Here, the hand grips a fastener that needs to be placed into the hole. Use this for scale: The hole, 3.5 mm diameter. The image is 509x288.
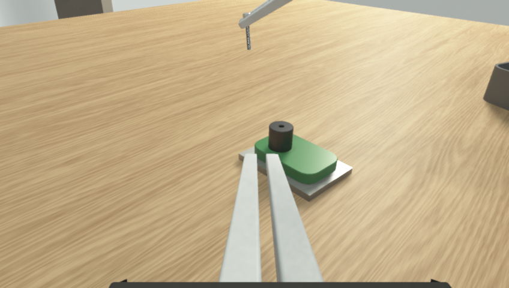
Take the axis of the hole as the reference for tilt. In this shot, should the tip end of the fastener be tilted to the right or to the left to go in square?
It should be tilted to the left.
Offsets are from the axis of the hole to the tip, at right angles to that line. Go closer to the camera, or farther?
Closer.
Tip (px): (249, 49)
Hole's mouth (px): (281, 126)
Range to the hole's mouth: 25.3 cm
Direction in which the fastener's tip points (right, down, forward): [0.07, 0.86, 0.50]
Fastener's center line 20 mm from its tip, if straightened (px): (249, 20)
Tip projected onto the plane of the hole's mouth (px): (248, 106)
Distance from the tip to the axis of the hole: 39 mm
